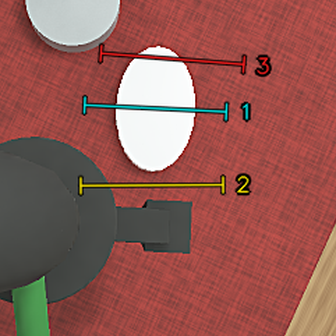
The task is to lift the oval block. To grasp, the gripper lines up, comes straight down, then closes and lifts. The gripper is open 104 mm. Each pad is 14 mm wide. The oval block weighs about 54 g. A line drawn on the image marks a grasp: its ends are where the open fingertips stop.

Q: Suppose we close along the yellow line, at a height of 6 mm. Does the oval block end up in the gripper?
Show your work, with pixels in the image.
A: Open fingertips: (80, 185) and (223, 184)
Way in: clear.
Between the pads: nothing. They close 3 mm to the side of it.
Answer: No.
